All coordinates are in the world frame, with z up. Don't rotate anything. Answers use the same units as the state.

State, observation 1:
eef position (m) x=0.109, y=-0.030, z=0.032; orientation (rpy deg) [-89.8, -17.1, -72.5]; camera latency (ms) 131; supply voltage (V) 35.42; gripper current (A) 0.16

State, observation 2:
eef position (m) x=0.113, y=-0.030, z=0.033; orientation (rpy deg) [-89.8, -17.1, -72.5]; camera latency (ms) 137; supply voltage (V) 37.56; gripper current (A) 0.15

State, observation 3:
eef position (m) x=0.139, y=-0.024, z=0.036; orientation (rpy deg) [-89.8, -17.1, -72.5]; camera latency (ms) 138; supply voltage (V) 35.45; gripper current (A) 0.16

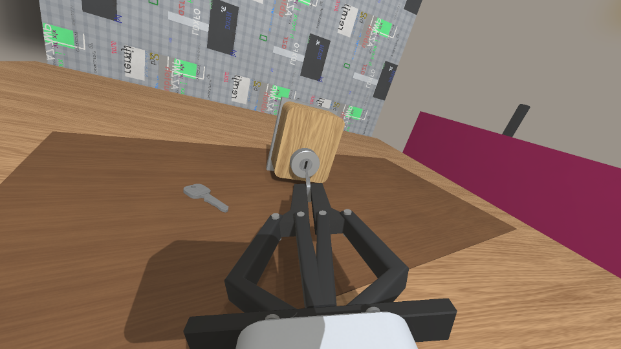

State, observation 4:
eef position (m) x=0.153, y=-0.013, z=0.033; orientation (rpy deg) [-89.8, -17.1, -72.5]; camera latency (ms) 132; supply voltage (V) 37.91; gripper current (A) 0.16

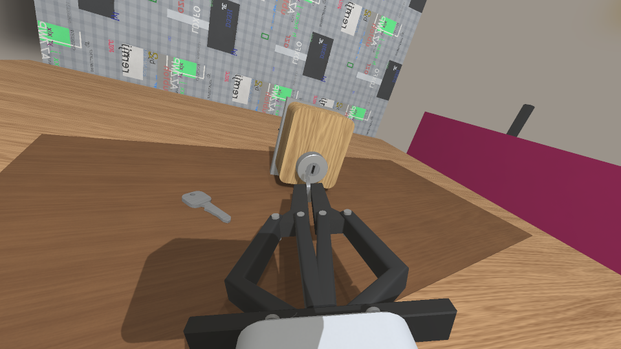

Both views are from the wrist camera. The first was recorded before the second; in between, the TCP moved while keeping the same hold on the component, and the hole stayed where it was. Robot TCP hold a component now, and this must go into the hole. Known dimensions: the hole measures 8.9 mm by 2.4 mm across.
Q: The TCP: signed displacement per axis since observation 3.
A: x=0.014, y=0.011, z=-0.003

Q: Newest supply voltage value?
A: 37.91 V
